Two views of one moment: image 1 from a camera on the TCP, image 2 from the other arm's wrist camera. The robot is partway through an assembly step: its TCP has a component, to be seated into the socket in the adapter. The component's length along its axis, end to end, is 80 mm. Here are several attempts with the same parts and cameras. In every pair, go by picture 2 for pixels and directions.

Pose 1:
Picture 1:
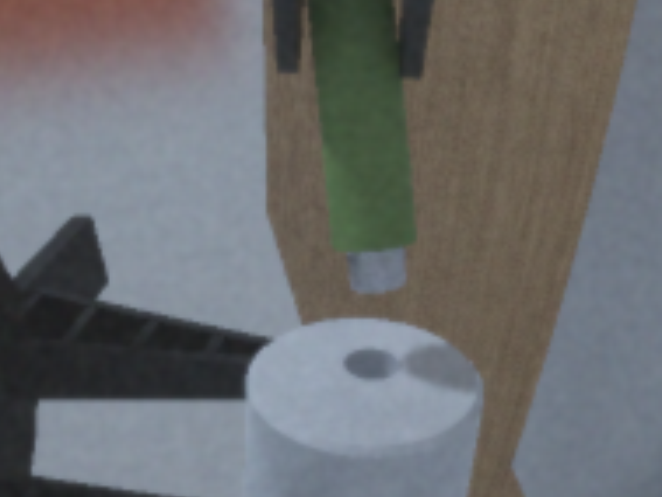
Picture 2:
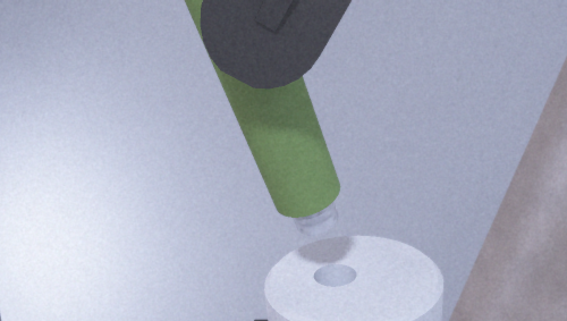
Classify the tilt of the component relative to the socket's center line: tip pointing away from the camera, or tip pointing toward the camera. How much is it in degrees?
Away, 11°
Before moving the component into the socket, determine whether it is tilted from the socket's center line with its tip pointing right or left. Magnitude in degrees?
Right, 14°
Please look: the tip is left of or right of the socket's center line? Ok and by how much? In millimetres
Left, 3 mm

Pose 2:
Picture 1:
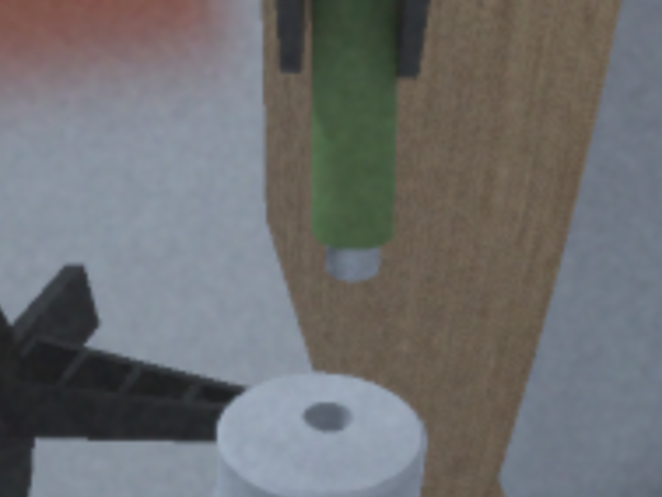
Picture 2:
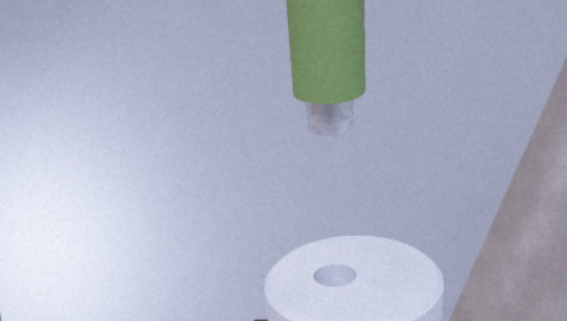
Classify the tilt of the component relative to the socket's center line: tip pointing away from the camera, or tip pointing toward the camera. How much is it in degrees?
Away, 3°
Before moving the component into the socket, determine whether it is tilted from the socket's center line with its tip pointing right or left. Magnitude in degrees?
0°
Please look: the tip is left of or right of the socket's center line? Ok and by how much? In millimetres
Right, 1 mm

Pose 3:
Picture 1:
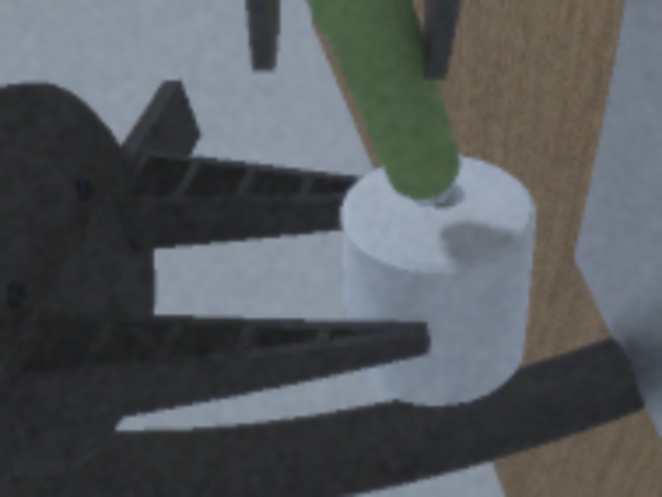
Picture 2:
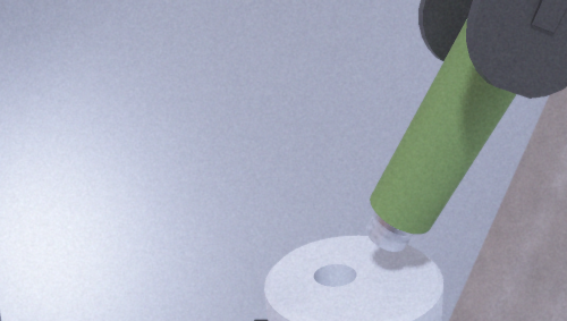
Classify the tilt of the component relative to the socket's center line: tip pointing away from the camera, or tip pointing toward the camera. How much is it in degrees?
Away, 8°
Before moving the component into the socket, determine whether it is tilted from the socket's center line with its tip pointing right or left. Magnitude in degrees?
Left, 26°
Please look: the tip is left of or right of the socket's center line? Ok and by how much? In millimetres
Right, 10 mm

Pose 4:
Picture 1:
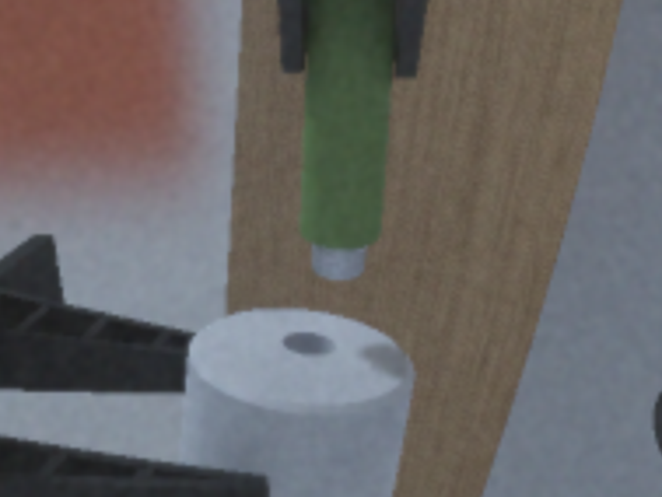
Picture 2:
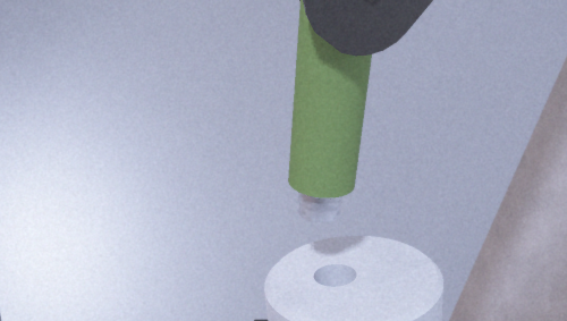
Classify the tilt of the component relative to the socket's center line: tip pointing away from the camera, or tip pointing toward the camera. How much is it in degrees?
Away, 3°
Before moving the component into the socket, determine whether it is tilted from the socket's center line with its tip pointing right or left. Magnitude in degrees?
Left, 8°
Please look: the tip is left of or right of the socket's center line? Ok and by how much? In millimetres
Left, 2 mm

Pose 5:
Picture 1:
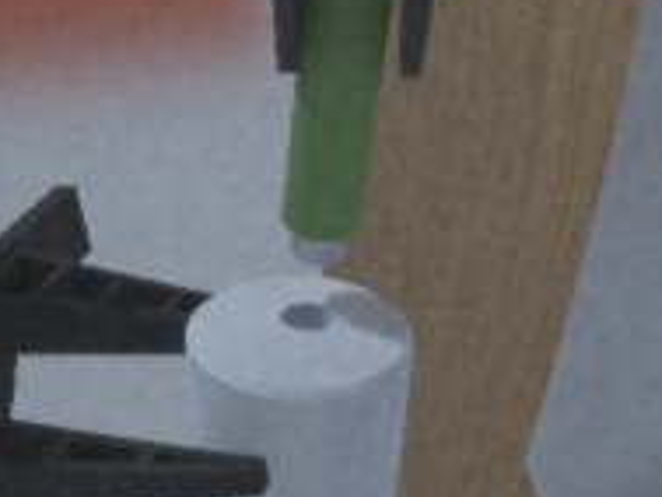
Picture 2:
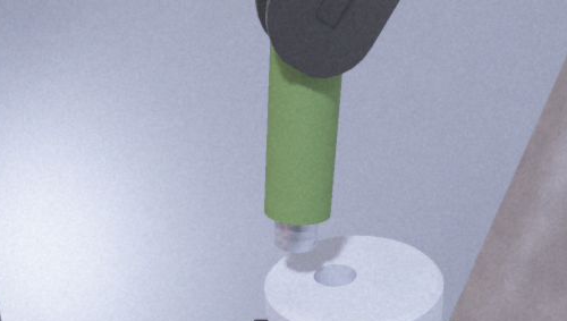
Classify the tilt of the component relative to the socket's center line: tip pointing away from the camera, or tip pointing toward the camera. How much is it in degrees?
Toward, 5°
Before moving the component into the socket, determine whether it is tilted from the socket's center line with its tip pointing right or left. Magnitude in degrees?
Left, 7°
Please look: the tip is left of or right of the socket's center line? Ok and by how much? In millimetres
Left, 7 mm

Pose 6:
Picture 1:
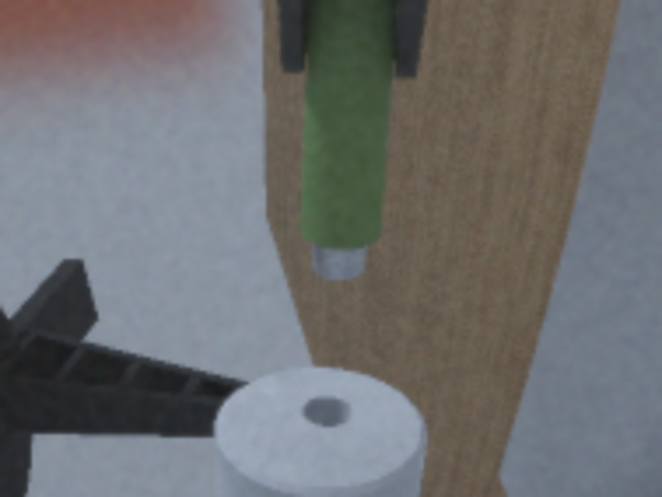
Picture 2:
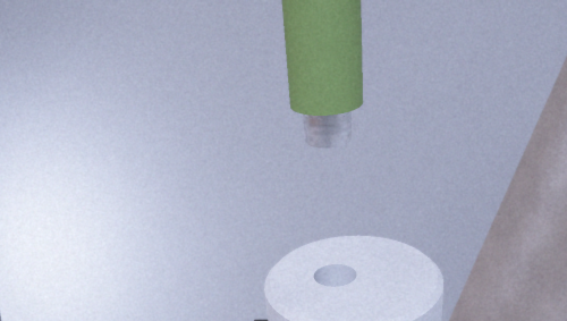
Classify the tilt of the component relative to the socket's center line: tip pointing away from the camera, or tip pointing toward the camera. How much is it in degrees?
0°
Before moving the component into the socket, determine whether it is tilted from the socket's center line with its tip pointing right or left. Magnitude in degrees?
0°
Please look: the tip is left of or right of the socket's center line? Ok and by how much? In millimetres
0 mm
